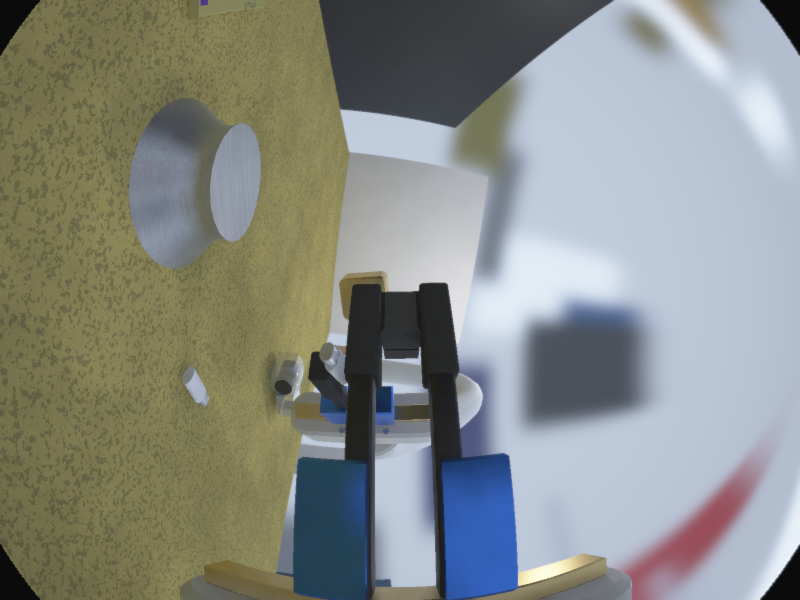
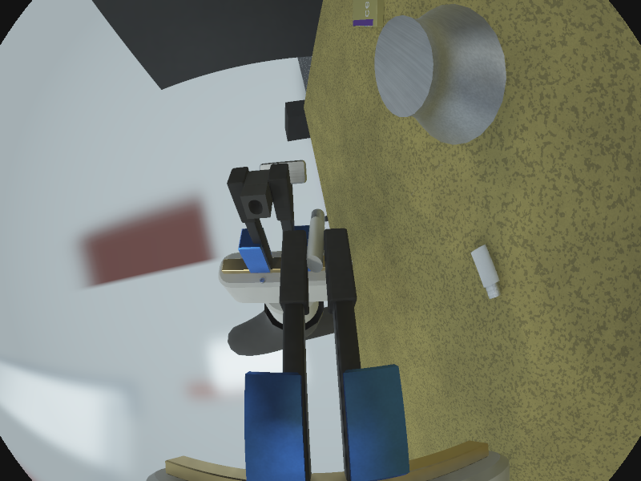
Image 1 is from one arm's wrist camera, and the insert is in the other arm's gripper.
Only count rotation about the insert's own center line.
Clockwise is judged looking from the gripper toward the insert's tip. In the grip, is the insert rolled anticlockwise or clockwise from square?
anticlockwise

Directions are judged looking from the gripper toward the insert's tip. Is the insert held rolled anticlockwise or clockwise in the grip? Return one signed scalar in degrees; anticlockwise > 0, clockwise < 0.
8

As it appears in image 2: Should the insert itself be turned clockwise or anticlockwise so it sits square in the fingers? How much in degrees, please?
8° clockwise
